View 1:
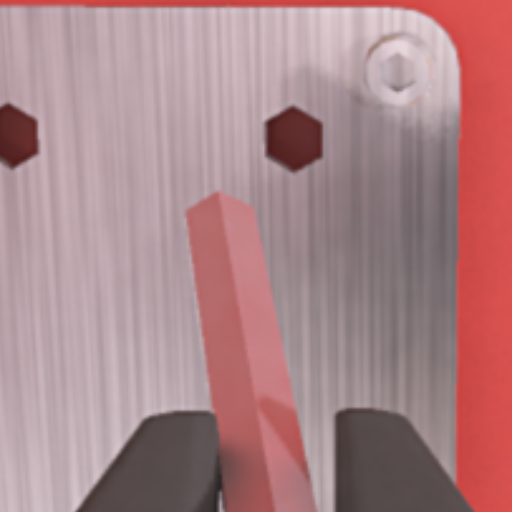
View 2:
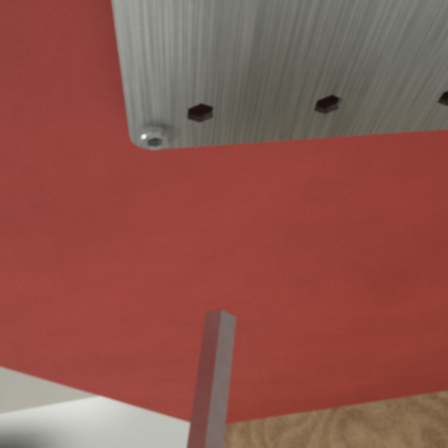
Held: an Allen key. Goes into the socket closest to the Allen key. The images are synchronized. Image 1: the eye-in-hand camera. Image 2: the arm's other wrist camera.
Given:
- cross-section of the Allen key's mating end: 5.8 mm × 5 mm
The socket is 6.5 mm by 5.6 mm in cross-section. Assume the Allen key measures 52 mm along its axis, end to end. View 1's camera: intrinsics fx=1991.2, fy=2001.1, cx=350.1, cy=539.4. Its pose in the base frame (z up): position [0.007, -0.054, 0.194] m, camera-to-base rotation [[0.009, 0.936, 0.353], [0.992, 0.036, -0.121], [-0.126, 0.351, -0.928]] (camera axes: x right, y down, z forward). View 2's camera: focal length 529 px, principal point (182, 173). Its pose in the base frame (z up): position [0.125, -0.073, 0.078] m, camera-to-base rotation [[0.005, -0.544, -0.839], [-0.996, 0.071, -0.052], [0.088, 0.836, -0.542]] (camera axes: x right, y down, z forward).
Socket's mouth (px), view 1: (293, 139)
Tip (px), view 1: (219, 225)
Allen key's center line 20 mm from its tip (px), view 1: (241, 349)
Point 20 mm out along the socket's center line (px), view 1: (257, 178)
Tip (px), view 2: (220, 316)
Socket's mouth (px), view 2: (200, 113)
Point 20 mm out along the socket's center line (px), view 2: (211, 193)
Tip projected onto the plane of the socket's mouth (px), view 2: (194, 116)
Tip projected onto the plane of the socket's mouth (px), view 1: (306, 129)
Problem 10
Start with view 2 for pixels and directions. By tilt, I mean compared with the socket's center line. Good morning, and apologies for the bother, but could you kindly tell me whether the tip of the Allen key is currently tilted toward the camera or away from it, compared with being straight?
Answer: Away
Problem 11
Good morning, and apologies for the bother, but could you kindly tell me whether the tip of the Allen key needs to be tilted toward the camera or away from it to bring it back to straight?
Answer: Toward
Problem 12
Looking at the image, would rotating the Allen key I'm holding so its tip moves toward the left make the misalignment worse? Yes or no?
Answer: No
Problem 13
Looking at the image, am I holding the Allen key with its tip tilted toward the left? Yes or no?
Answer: No
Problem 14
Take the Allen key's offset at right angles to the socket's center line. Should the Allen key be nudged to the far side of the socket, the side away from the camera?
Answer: No
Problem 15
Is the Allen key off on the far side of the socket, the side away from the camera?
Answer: Yes
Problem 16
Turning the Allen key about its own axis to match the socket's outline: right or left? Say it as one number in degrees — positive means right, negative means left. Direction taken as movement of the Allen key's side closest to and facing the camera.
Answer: 0
